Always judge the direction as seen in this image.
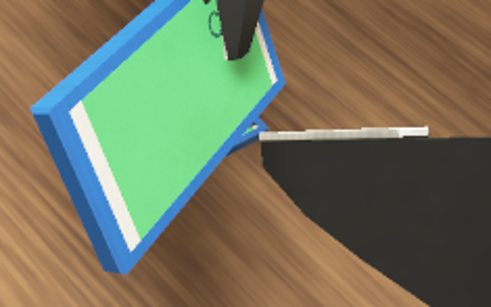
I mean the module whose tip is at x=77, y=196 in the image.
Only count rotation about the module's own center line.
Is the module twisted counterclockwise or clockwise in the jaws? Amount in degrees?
Clockwise, 2 degrees

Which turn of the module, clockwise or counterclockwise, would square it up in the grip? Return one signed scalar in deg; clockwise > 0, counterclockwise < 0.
-2
